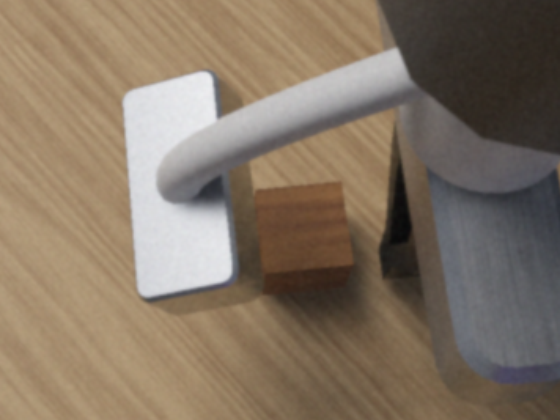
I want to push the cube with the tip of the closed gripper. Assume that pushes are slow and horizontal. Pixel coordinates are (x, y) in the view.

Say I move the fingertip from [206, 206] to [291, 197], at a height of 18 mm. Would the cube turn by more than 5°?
Yes
